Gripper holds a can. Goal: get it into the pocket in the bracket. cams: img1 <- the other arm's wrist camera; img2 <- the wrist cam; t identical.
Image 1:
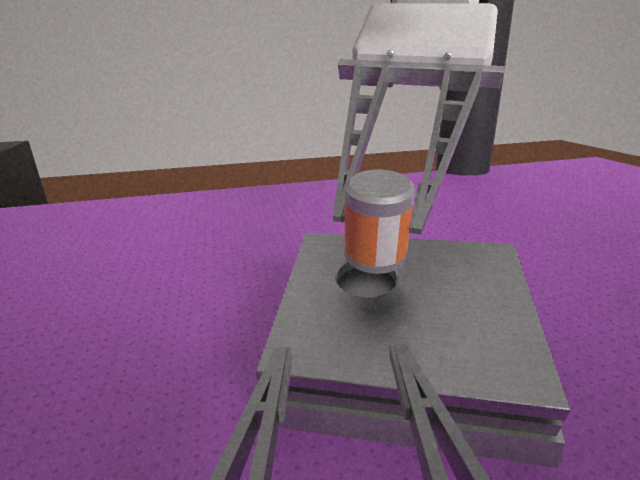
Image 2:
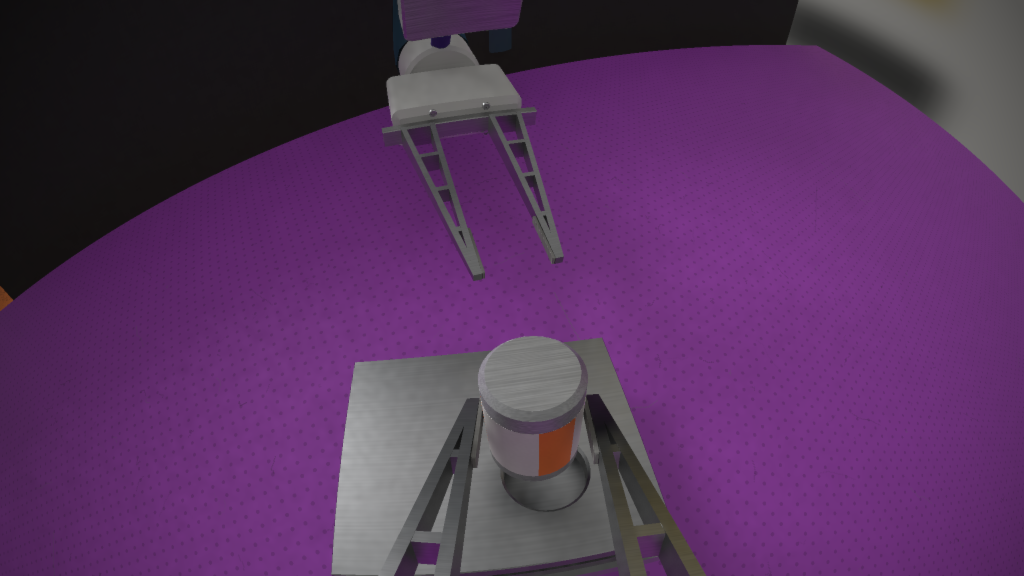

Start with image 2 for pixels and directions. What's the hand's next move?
Shift the can 0.51 cm right and 0.23 cm toward the camera. Then push it straight in.

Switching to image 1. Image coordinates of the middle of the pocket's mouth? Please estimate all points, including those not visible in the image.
x=366, y=275

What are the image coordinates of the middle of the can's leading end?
x=374, y=256

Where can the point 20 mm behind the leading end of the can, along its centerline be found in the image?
x=377, y=223

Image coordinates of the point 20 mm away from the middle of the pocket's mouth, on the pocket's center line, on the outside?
x=366, y=245

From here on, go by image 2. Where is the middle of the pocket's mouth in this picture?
x=545, y=470

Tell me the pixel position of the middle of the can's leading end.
x=533, y=444

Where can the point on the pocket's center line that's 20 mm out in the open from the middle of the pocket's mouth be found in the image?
x=548, y=444

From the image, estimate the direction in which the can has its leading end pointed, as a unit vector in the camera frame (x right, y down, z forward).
[0.05, 0.77, 0.63]

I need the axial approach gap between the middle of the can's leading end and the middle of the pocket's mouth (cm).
1.57

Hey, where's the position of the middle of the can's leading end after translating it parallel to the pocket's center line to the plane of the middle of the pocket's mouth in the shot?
x=532, y=464

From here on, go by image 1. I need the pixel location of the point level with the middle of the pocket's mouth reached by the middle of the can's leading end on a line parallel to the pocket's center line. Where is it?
x=374, y=279

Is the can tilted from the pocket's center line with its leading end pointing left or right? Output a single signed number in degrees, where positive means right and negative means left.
-2

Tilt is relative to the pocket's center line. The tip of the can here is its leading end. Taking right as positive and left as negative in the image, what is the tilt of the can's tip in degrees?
-2°

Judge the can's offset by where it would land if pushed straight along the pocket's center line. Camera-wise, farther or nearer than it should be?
Nearer

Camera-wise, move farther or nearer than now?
Farther
